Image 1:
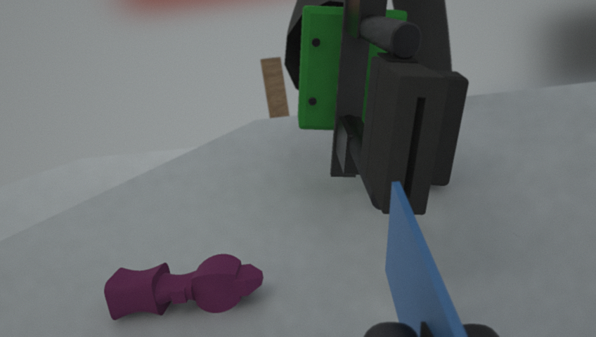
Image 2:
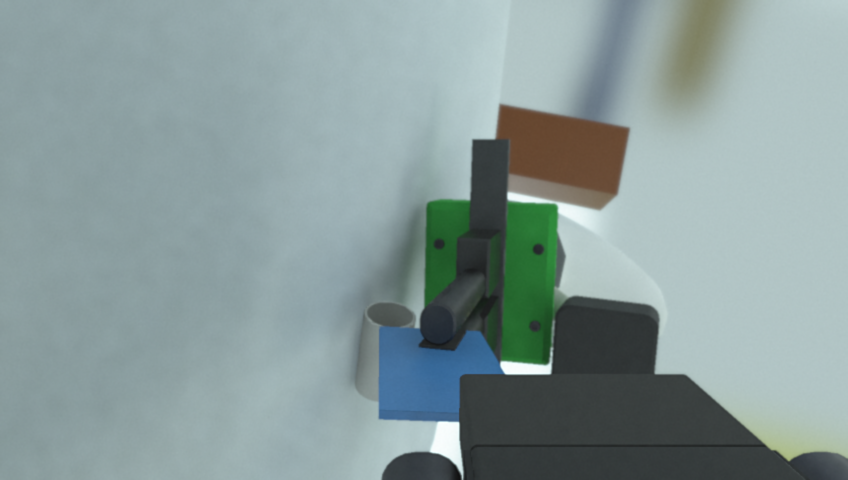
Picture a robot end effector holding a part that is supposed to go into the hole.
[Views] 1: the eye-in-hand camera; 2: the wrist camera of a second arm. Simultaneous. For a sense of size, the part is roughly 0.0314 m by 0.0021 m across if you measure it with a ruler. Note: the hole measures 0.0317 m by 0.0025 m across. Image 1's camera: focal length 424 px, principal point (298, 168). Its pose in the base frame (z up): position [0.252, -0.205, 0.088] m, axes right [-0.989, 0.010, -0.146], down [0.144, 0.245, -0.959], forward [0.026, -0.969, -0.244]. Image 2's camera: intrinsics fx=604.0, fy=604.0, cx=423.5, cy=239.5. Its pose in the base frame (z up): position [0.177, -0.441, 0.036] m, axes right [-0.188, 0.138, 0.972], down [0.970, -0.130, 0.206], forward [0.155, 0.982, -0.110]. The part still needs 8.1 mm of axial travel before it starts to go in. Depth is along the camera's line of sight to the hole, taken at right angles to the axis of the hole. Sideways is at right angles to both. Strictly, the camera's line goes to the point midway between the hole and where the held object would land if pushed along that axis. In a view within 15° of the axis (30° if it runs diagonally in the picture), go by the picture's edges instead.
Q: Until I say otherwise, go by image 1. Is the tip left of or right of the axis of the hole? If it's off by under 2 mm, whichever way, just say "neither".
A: left

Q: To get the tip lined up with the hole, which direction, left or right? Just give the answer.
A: right

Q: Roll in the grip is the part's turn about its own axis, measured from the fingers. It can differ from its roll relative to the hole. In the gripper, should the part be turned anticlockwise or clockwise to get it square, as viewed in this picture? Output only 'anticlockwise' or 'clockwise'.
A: clockwise

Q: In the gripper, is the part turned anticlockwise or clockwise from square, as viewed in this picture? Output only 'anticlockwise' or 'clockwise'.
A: anticlockwise

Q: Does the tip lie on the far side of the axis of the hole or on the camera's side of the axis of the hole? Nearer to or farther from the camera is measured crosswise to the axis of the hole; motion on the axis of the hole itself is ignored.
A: far side

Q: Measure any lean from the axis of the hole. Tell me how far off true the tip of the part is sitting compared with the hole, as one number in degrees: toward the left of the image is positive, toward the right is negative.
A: -4.1°

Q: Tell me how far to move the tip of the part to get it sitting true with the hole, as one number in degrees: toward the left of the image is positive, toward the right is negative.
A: 4.1°

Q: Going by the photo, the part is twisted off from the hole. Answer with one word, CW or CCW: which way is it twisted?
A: CCW

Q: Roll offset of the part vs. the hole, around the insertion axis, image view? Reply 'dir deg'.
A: ccw 4.2

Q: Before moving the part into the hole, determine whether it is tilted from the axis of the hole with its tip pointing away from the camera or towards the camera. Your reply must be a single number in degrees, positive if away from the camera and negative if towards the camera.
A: -2.2

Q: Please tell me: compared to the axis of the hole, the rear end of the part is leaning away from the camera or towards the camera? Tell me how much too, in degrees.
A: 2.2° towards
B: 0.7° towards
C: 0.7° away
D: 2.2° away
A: D
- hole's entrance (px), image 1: (413, 150)
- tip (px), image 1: (391, 227)
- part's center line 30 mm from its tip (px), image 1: (415, 300)
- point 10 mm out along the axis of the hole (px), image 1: (423, 162)
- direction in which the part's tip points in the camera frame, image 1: [0.01, -0.44, 0.90]
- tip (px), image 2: (455, 417)
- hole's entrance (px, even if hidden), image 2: (573, 409)
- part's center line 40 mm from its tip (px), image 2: (437, 356)
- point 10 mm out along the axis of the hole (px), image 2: (561, 388)
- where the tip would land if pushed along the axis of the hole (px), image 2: (457, 436)
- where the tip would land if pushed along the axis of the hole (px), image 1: (385, 214)
